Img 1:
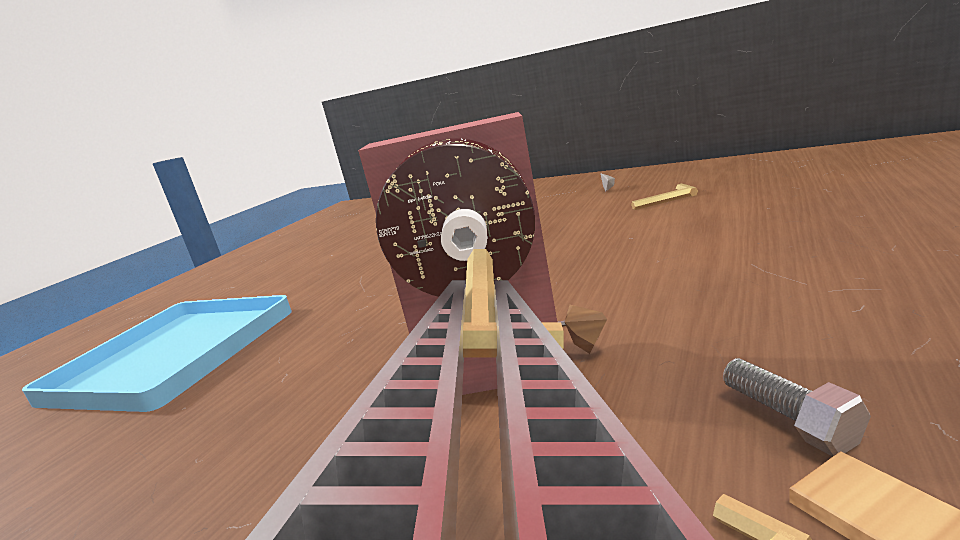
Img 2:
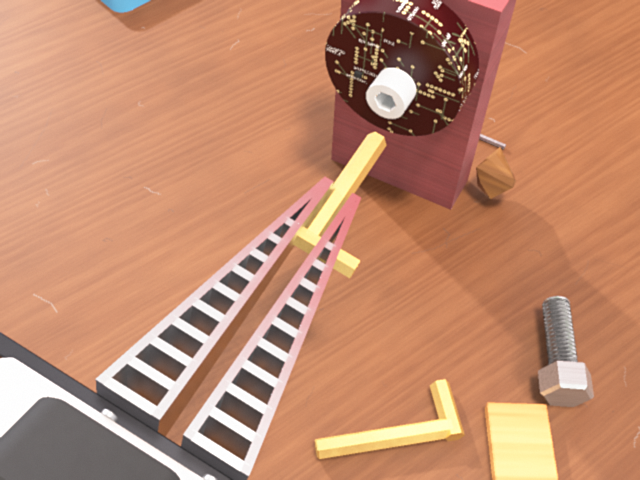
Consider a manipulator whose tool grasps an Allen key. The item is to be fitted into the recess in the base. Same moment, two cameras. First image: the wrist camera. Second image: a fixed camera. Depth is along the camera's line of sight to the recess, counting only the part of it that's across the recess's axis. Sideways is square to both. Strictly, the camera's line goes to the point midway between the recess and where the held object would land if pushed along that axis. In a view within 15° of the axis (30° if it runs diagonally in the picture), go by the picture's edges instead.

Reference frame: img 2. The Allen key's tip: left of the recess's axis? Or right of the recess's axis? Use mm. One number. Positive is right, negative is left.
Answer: 5.9

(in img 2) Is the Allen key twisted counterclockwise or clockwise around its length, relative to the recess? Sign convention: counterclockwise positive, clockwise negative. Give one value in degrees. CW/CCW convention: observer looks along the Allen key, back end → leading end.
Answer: -12

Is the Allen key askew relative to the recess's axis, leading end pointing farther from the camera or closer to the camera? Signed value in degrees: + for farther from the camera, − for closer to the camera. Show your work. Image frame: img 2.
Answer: Leading end at (377, 139)
50 mm back along its center line: (314, 231)
If it were straight, that would be at (315, 229)
The difference has a component of 2.4 px farther from the camera
At about 1.53 px/mm, that's 2.4 / 1.53 = 1.6 mm
Its back end leans asin(1.6 / 50) = 2° that way, so its leading end points closer to the camera
Answer: -2
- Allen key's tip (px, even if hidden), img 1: (479, 258)
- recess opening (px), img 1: (464, 238)
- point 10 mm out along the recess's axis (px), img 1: (463, 247)
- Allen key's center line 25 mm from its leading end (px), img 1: (479, 289)
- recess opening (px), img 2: (385, 101)
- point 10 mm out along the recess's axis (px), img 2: (374, 117)
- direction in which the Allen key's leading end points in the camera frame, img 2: [0.48, -0.72, 0.50]
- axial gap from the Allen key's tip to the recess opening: 16.8 mm
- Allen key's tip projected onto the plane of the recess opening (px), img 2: (396, 112)
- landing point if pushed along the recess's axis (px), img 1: (479, 243)
